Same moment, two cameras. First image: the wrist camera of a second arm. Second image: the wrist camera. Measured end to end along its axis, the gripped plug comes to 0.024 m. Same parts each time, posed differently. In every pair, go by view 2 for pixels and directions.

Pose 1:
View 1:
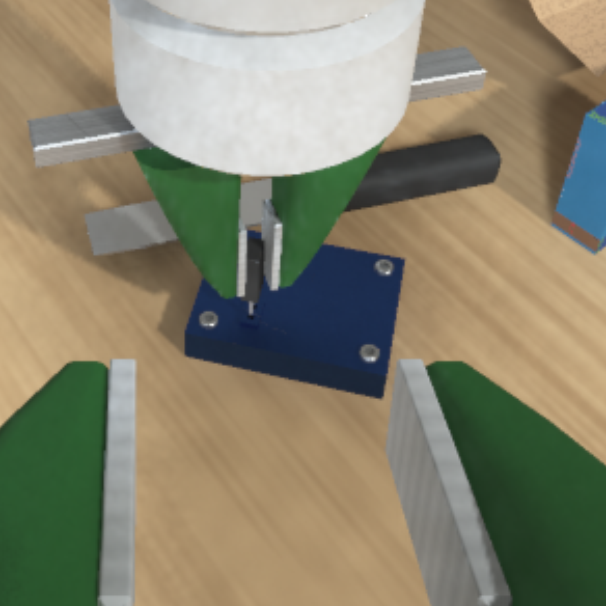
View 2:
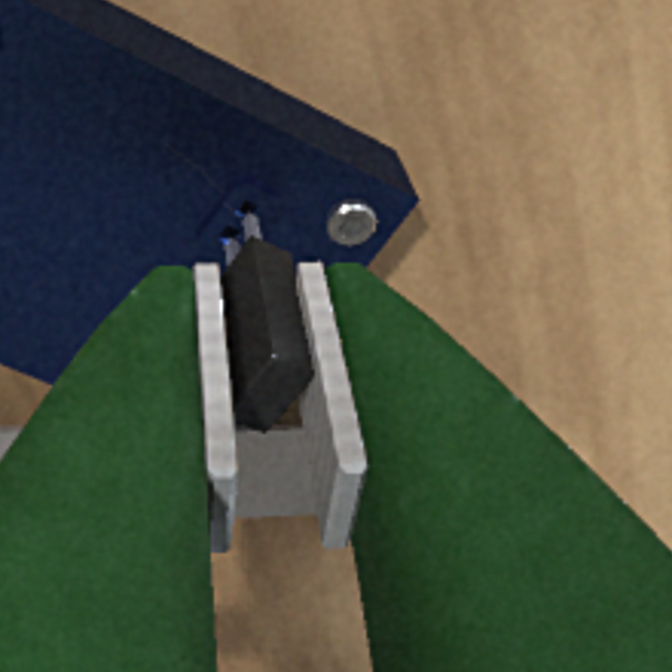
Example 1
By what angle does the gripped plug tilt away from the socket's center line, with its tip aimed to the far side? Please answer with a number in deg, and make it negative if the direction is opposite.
0
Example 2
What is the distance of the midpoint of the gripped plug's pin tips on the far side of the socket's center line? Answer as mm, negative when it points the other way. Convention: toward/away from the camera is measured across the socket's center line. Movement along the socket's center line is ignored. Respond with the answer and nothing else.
0.0
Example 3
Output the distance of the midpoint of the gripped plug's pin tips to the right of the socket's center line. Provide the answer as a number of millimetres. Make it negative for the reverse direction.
0.0
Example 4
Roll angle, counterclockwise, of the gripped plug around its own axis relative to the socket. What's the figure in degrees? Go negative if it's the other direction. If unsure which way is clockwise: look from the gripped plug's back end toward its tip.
0
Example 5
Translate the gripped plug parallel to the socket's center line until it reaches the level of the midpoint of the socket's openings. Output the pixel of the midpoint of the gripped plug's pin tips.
[239, 222]

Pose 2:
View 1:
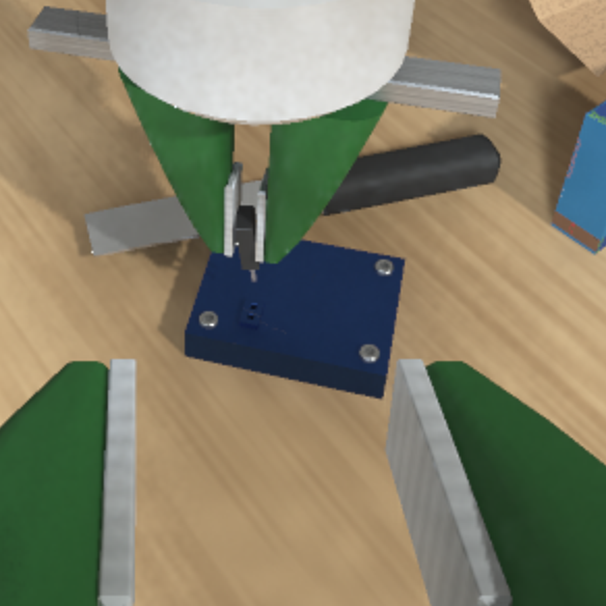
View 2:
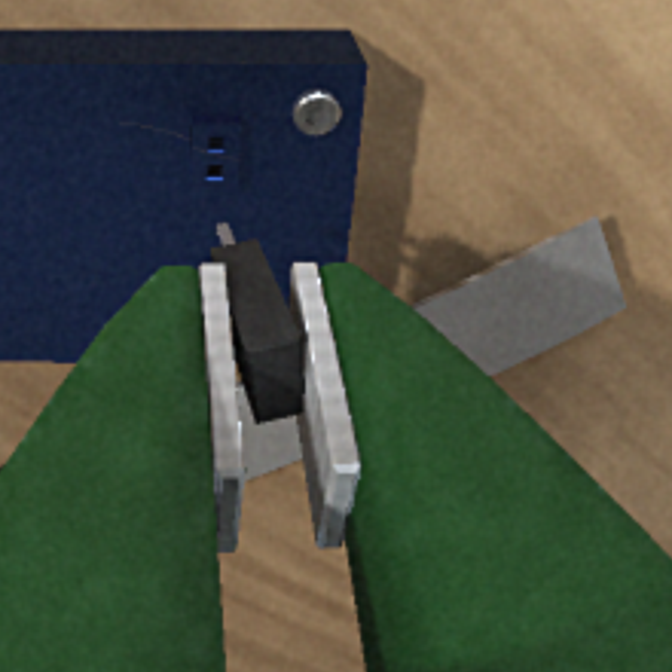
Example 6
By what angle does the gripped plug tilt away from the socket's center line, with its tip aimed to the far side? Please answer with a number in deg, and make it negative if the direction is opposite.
+4
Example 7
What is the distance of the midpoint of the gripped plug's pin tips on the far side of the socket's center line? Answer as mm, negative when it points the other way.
+3.2
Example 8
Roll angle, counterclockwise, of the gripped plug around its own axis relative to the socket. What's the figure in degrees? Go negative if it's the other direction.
+9
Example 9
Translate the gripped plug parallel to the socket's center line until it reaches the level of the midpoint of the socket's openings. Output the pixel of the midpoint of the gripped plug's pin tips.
[217, 183]
